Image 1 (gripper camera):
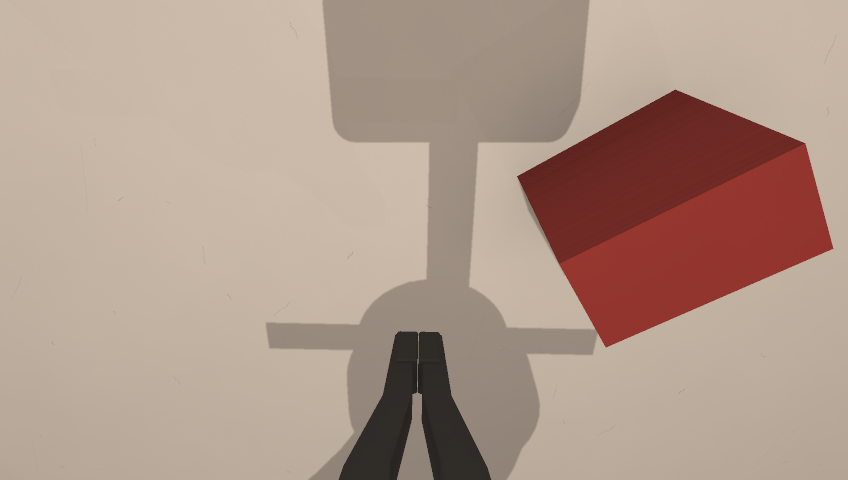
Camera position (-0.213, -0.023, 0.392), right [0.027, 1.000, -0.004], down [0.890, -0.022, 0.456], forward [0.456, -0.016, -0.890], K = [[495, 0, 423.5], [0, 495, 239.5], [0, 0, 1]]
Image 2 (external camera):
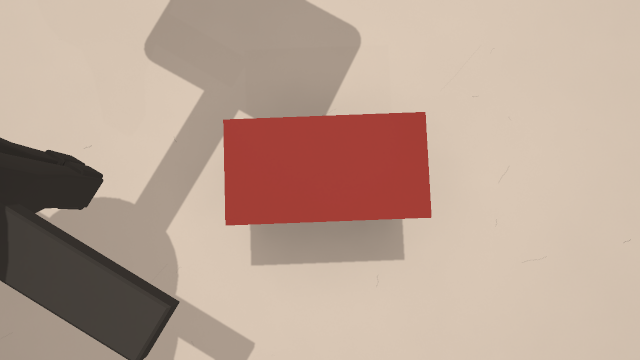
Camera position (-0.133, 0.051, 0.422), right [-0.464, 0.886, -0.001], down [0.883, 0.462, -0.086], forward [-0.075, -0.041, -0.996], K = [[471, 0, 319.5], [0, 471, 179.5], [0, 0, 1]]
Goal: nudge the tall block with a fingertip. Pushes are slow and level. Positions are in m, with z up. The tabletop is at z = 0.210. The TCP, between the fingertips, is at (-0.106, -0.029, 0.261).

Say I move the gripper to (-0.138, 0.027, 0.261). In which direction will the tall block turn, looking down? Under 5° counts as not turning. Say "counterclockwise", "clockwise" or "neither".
neither

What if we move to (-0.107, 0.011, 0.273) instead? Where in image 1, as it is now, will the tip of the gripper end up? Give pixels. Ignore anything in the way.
(545, 366)

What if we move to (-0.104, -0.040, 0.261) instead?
(384, 353)

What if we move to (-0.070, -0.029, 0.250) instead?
(421, 403)
